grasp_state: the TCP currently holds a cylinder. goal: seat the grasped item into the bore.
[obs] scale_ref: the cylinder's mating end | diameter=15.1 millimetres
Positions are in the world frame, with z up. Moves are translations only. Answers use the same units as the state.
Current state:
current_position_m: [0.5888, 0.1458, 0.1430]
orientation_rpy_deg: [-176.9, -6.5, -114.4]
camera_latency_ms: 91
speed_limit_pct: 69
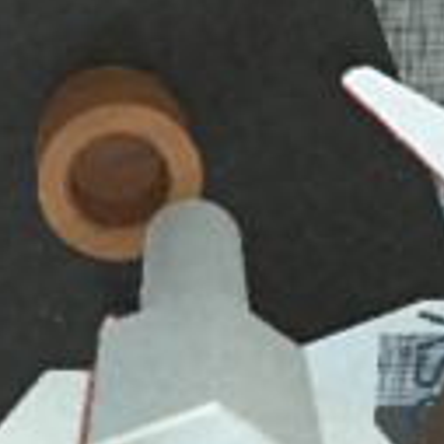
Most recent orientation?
[-176.9, -6.5, -114.4]
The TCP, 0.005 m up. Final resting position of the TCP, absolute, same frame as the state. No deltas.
[0.5888, 0.1458, 0.1480]
